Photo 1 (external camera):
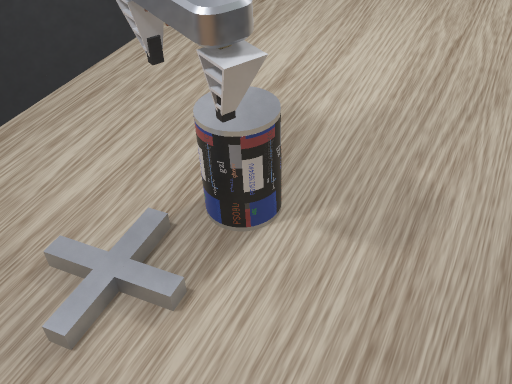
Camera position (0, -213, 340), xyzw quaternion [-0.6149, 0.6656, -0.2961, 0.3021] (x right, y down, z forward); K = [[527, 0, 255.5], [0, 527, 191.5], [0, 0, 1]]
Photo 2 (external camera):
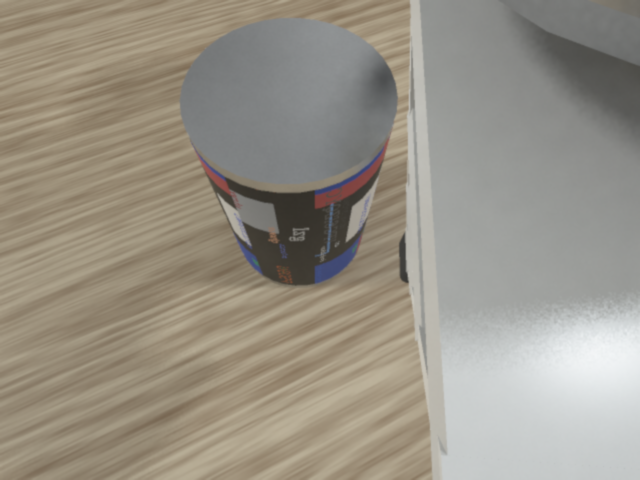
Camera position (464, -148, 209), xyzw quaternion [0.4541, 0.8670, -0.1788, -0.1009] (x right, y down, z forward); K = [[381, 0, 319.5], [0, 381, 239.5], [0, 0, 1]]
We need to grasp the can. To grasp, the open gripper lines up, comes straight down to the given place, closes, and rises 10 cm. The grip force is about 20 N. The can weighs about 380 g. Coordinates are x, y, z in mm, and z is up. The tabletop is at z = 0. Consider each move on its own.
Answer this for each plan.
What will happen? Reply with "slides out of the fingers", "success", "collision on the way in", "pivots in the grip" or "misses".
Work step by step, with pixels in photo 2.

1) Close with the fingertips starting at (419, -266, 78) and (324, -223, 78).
Open fingertips: (144, 138) and (353, 48)
Their height above the table: 78 mm
Way in: clear.
The fingers overlap it by 32 mm from their tips.
They meet a corner or a slope.
That's too steep for friction to hold.
Answer: slides out of the fingers

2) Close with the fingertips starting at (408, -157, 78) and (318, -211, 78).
Open fingertips: (381, 255) and (381, 51)
Their height above the table: 78 mm
Way in: clear.
The fingers overlap it by 32 mm from their tips.
They meet a corner or a slope.
That's too steep for friction to hold.
Answer: slides out of the fingers
